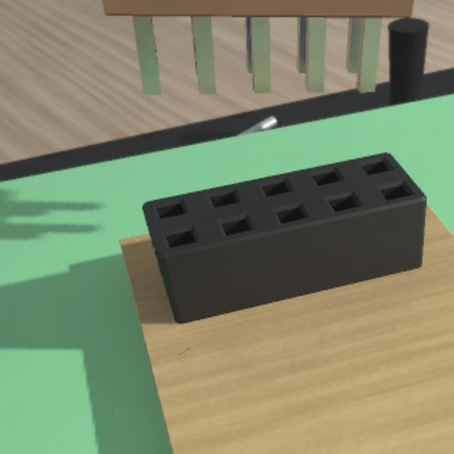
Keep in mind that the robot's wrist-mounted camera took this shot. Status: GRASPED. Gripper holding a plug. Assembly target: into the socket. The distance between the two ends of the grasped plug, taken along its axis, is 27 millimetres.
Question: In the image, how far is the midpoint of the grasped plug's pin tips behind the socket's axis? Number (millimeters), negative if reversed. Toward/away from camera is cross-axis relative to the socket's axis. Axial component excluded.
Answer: 20

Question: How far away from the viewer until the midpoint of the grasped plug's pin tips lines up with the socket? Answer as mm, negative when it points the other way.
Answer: -20

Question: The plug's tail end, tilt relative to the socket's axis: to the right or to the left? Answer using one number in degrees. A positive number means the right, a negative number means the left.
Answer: 6

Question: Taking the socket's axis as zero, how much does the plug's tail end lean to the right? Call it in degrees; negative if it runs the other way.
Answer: 6

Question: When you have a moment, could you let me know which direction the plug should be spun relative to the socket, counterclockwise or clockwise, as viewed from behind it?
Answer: Counterclockwise

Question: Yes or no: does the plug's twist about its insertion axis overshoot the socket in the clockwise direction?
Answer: Yes

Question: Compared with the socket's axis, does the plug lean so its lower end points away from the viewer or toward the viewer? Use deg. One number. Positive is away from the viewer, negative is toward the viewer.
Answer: -1

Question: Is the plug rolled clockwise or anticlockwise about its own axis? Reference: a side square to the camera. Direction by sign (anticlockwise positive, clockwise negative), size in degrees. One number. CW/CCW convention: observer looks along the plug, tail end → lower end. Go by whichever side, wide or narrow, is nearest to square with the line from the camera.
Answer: 6
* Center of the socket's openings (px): [282, 199]
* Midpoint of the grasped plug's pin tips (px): [258, 80]
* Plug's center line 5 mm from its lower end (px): [257, 41]
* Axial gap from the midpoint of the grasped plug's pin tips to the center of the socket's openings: 9 mm
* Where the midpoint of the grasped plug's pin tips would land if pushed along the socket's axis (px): [265, 139]
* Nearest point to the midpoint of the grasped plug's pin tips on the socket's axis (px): [276, 136]
